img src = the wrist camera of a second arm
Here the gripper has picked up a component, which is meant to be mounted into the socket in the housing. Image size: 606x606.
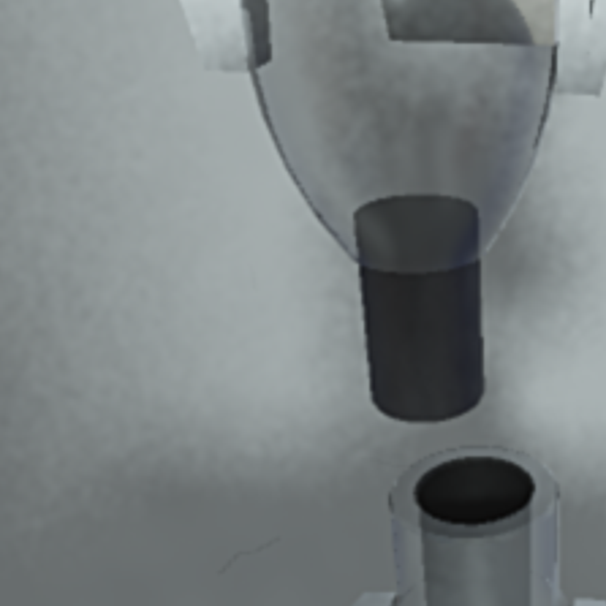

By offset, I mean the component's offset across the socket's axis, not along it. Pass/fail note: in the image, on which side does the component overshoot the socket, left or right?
Left
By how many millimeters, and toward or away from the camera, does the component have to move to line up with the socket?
1.4 mm toward the camera.
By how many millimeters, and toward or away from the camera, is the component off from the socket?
1.4 mm away from the camera.
